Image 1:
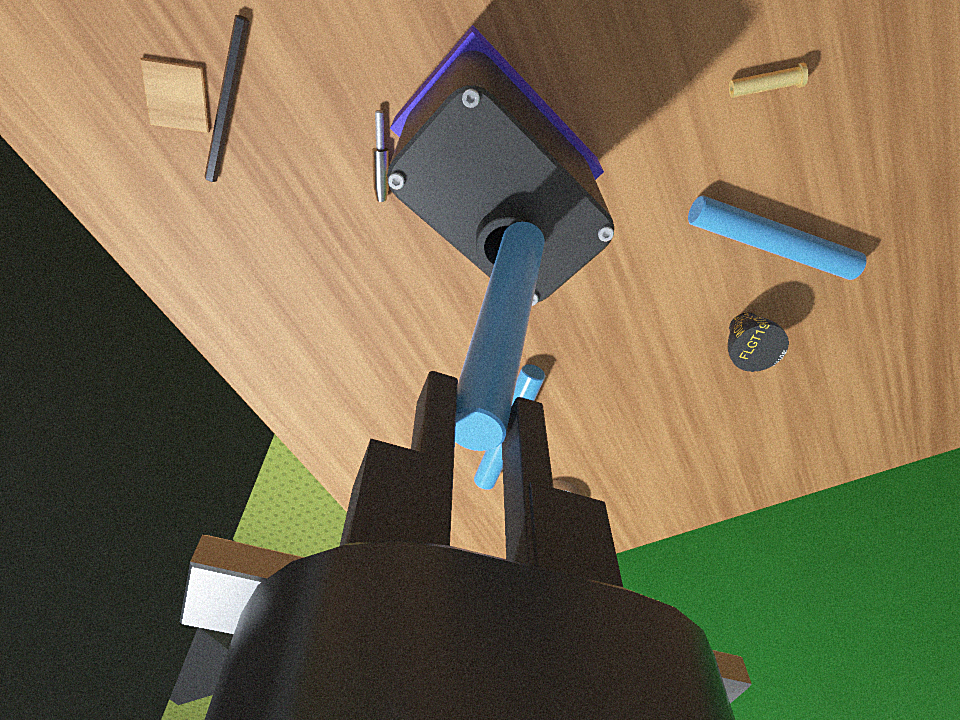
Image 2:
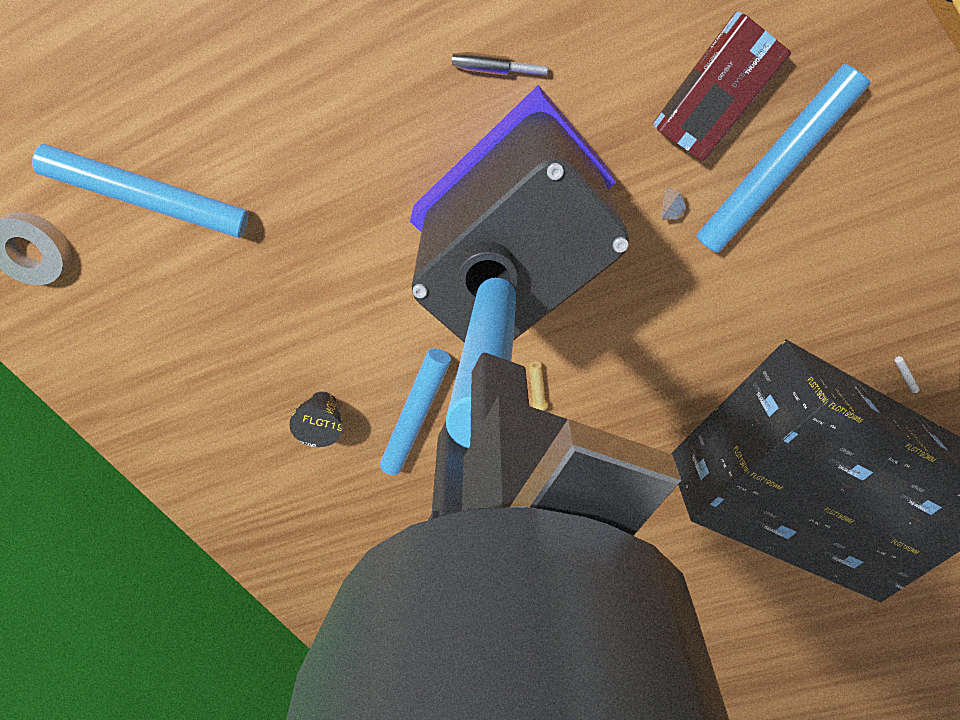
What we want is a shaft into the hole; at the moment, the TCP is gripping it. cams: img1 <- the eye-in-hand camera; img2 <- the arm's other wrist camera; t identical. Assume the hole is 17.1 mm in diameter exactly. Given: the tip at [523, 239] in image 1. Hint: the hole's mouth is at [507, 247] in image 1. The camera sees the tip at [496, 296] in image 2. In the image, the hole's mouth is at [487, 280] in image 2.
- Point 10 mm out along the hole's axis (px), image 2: [488, 293]
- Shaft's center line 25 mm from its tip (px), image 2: [492, 319]
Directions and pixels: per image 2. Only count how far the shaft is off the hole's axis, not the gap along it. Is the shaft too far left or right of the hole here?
right
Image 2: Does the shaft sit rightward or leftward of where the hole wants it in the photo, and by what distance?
Rightward, 3.1 mm
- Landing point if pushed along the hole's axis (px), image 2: [496, 294]
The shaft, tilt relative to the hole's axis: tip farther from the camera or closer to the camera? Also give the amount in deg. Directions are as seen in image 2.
11 degrees farther
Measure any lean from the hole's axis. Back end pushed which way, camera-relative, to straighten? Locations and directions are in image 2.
Away from the camera.
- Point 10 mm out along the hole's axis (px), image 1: [508, 259]
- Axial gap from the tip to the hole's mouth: 1.5 mm
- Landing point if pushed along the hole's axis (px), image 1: [523, 238]
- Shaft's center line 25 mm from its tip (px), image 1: [514, 276]
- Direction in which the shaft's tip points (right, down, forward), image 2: [0.07, -0.41, 0.91]
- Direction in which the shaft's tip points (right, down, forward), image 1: [0.18, -0.63, 0.76]
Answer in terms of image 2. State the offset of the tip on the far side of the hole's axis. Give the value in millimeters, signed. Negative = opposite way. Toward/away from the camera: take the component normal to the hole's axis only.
6.1
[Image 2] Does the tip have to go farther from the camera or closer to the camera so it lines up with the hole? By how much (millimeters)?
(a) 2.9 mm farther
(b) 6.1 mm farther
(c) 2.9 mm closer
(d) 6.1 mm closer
d
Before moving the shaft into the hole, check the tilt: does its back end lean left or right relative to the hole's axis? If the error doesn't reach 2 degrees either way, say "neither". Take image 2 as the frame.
Left
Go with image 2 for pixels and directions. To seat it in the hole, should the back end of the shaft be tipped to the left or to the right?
right
